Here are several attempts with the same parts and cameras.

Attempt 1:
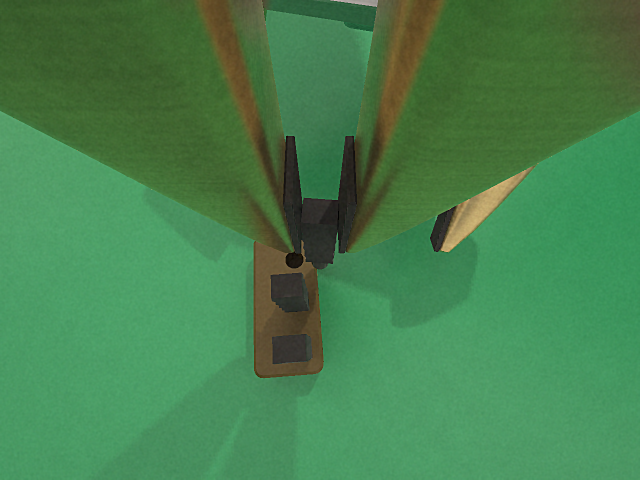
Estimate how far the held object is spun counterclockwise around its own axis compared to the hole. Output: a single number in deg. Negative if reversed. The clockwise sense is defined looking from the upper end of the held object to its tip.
-9.0

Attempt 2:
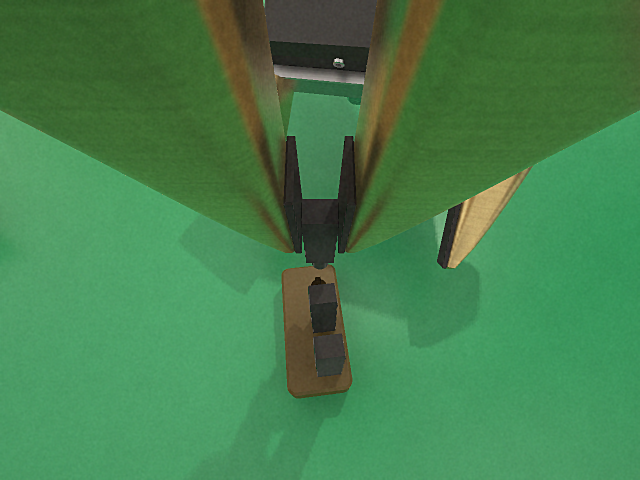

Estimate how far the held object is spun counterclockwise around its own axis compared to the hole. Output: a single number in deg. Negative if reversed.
-6.7

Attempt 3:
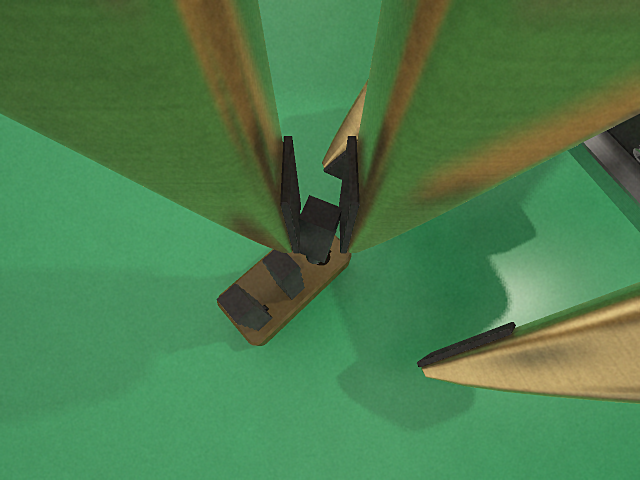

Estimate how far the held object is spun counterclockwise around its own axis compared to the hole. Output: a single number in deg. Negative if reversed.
24.5

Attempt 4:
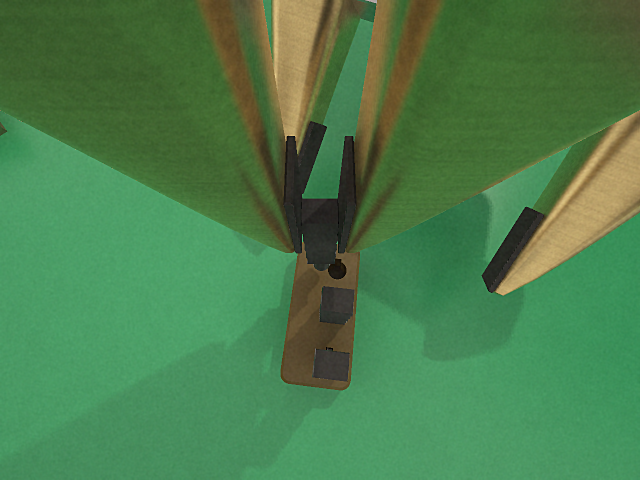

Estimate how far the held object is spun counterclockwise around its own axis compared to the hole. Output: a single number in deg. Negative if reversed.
6.6

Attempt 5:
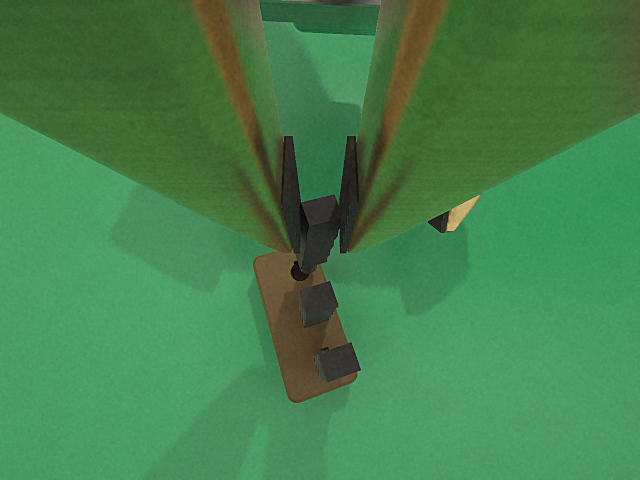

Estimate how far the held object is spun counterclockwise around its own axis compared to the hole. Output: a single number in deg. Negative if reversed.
0.4

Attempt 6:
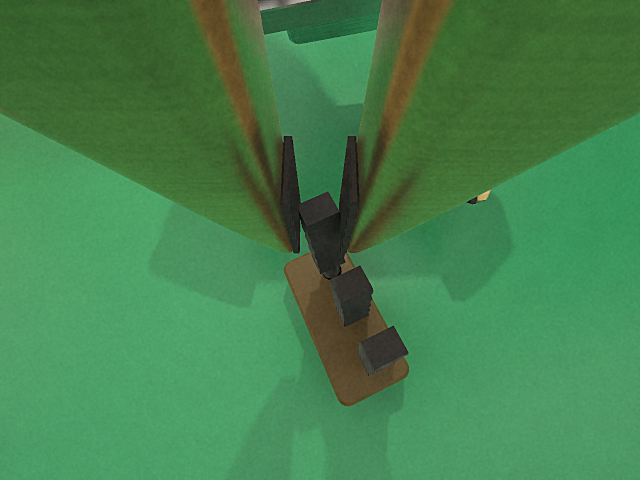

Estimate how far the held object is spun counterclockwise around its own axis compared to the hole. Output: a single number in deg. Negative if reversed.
0.0

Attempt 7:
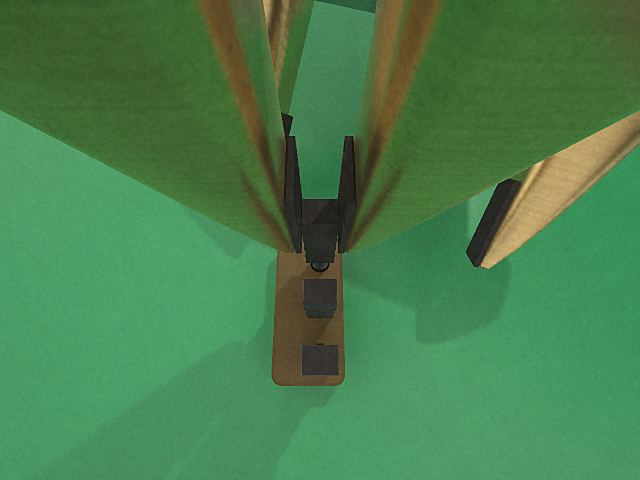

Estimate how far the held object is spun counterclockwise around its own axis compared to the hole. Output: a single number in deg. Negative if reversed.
0.0

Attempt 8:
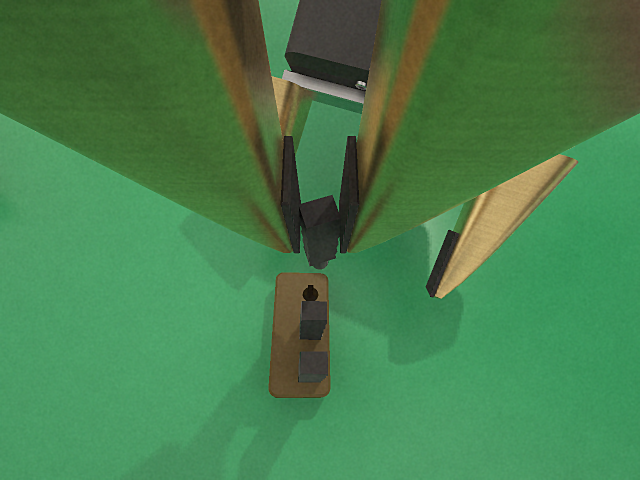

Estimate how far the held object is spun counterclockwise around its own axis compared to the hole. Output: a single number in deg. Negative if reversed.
17.8
